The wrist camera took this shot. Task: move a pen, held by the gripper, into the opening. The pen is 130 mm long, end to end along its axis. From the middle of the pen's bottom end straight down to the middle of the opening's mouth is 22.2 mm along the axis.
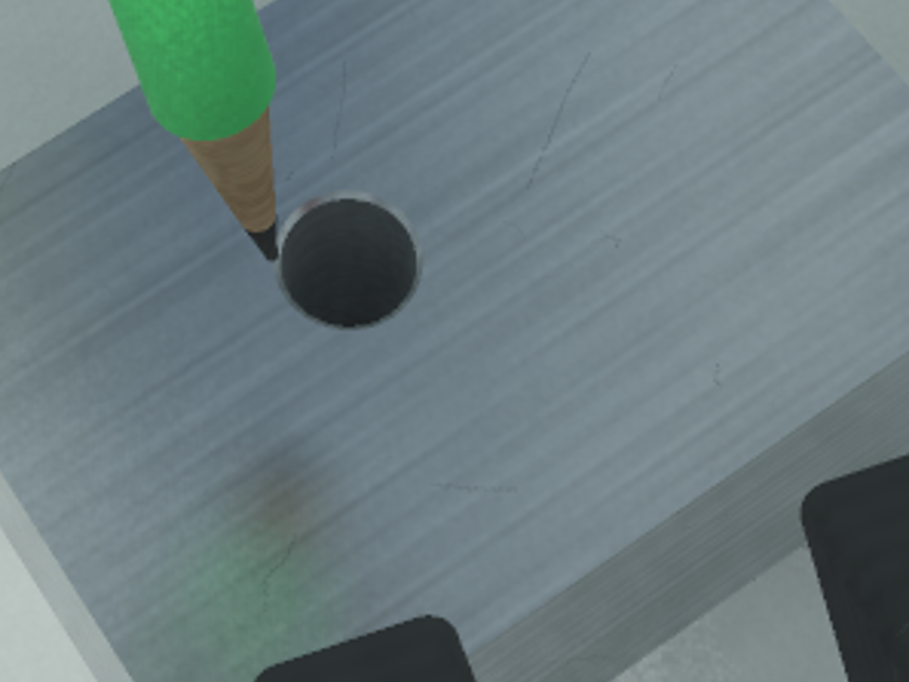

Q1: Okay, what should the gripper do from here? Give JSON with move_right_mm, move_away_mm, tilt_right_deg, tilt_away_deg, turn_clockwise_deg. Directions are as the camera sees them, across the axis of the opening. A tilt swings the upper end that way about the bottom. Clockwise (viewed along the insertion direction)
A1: {"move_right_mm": 6.1, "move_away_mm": 8.9, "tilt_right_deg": 7, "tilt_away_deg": -9, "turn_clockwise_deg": 0}
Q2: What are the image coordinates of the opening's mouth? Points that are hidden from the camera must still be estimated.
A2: (348, 259)
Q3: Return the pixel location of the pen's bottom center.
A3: (272, 256)
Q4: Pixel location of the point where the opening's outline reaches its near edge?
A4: (356, 323)
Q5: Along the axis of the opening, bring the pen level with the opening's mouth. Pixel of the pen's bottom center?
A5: (287, 365)
